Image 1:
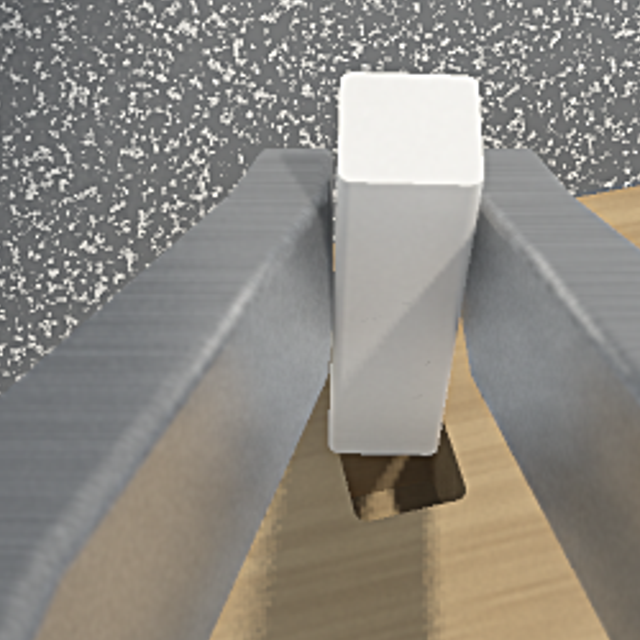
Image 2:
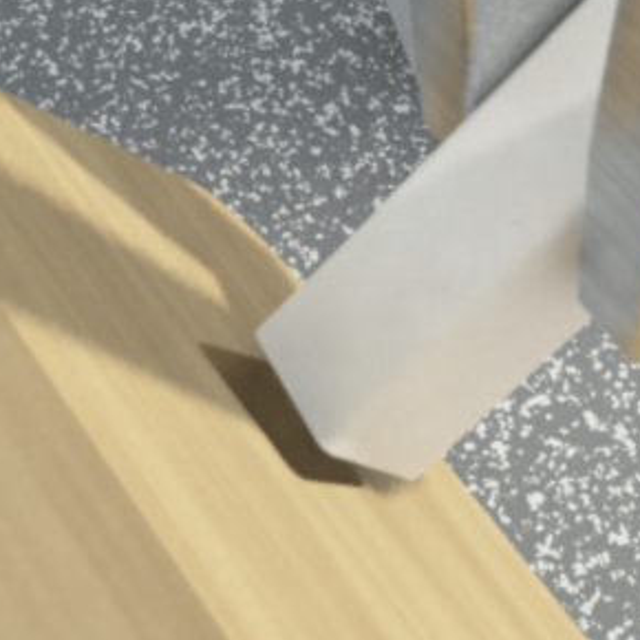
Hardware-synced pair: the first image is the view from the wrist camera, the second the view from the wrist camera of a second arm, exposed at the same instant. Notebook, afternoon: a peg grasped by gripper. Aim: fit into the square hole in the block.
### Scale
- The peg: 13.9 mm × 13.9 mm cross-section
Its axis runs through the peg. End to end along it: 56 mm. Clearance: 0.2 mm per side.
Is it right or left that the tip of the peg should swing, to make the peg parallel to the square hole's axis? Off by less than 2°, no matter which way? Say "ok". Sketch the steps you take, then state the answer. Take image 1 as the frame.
Tip at (383, 404)
50 mm back along its center line: (406, 167)
If it were straight, that would be at (385, 131)
The difference has a component of 21.5 px right
At about 9.76 px/mm, that's 21.5 / 9.76 = 2.2 mm
Its rear end leans asin(2.2 / 50) = 3° that way, so its tip points left
Answer: right
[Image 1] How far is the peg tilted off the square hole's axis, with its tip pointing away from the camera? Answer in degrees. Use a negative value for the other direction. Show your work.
Tip at (383, 404)
50 mm back along its center line: (406, 167)
If it were straight, that would be at (385, 131)
The difference has a component of 33.0 px toward the camera
At about 6.99 px/mm, that's 33.0 / 6.99 = 4.7 mm
Its rear end leans asin(4.7 / 50) = 5° that way, so its tip points away from the camera
Answer: 5
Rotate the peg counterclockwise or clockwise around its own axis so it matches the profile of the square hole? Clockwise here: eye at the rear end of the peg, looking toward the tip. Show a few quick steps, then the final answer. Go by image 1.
Across its tip, its midline runs from (329, 403) to (437, 405)
Matched to the square hole, that would run from (331, 415) to (435, 393)
So it's rolled about 14° clockwise
Answer: counterclockwise
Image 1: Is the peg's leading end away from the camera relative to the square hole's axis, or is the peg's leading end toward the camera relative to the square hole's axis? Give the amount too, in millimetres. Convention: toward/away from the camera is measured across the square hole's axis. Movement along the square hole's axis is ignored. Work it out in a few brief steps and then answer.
Image 1: tip at (383, 404), square hole at (398, 460)
Image 2: tip at (335, 405), square hole at (283, 416)
Let g be the gap along the axis, d the offset away from image 1's camera, and s the offset to the right in image 1
s ≈ -2.1 mm
In image 1 it looks 7.0 mm out along the axis: 0.52 g + 0.86 d + 0.01 s = 7.0
In image 2 it looks 3.9 mm out along the axis: 0.96 g + 0.21 d - 0.15 s = 3.9
Solving: g = 2.2 mm, d = 6.8 mm
Answer: away, 6.8 mm
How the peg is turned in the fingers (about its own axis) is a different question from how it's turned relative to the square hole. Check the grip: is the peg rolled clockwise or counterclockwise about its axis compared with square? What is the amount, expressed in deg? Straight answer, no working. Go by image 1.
0°
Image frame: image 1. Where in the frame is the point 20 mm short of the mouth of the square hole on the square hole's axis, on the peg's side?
(400, 369)
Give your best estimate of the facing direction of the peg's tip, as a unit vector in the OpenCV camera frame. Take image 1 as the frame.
[-0.04, 0.65, 0.76]
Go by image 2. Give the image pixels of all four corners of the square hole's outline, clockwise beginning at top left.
(192, 339), (270, 361), (368, 489), (297, 480)
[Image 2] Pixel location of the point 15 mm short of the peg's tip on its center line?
(461, 285)
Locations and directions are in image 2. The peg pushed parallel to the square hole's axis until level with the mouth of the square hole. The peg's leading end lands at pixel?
(317, 422)
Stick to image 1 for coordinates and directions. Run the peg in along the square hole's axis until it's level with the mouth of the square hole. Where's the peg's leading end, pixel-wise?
(383, 413)
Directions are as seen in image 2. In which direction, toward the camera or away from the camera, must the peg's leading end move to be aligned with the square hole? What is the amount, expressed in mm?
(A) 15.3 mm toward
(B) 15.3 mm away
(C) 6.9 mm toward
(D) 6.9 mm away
C
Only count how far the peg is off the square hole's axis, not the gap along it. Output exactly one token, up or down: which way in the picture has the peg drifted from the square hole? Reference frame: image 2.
down
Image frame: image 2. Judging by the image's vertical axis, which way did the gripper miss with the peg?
Down
